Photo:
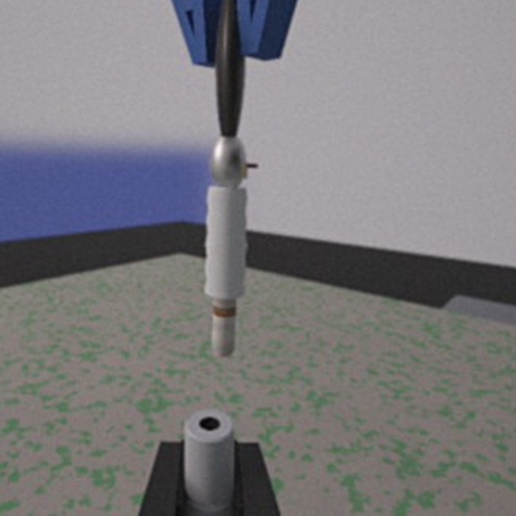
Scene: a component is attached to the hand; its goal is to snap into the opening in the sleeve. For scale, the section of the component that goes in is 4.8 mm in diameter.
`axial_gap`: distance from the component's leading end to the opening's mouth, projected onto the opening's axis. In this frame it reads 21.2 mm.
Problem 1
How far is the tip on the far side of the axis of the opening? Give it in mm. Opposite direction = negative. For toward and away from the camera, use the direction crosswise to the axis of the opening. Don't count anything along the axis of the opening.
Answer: -11

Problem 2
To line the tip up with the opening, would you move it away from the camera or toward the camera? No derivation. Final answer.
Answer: Away

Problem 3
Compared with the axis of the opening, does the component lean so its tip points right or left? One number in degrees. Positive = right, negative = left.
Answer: -1.4
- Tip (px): (223, 353)
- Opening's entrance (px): (209, 423)
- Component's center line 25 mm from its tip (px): (226, 232)
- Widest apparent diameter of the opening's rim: 22 px
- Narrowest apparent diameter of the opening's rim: 14 px
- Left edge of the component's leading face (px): (214, 353)
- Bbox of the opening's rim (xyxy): [198, 416, 220, 431]
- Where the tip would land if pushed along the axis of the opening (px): (223, 457)
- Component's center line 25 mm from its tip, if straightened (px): (223, 232)
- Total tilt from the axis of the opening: 2.0°
